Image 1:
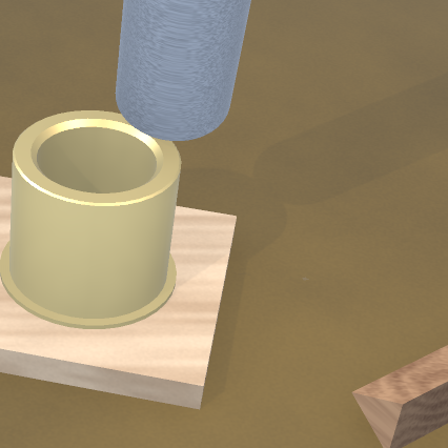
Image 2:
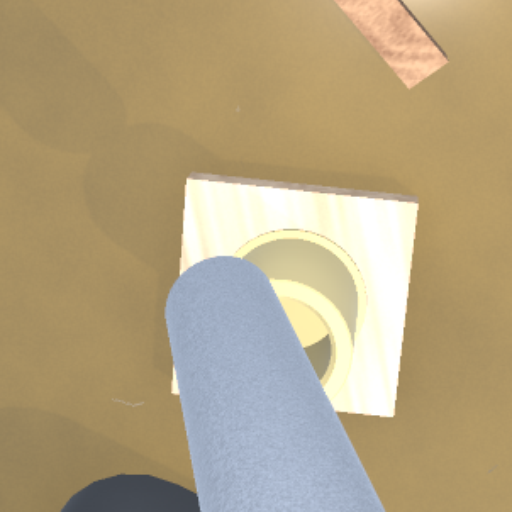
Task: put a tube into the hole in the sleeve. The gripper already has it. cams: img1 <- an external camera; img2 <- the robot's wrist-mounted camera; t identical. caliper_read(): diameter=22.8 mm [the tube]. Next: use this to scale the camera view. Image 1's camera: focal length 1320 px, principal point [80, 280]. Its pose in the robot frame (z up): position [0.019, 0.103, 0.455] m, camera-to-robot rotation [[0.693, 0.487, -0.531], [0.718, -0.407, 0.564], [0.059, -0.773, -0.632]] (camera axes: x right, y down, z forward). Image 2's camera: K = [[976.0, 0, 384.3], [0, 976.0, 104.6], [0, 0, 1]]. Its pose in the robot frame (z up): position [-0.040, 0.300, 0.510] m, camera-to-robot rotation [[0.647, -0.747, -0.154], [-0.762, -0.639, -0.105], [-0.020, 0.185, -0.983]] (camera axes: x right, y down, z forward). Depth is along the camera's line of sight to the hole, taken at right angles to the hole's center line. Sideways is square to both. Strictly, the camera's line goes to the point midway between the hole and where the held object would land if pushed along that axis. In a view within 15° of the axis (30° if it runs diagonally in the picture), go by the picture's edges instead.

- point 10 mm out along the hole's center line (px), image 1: [100, 111]
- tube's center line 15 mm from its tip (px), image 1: [180, 43]
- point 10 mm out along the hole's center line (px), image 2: [270, 372]
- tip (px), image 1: [173, 96]
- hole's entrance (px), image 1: [97, 154]
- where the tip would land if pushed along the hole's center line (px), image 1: [168, 133]
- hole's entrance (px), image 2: [277, 351]
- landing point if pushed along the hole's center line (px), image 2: [228, 292]
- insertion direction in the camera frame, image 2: [0.02, -0.18, 0.98]
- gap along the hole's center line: 8.8 mm
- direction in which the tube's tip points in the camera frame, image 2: [-0.28, -0.17, 0.95]
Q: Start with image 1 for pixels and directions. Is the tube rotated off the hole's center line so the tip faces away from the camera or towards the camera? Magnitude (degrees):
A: 17° away
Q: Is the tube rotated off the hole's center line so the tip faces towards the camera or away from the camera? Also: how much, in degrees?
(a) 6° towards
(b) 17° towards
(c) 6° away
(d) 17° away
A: d
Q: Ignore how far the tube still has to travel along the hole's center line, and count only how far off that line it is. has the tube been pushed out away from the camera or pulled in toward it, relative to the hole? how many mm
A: pushed out away from the camera, 10.0 mm
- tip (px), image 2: [221, 308]
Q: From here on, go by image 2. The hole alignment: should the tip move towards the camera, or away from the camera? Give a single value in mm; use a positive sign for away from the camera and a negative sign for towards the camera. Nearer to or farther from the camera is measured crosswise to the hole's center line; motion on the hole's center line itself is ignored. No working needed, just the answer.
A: 9.0
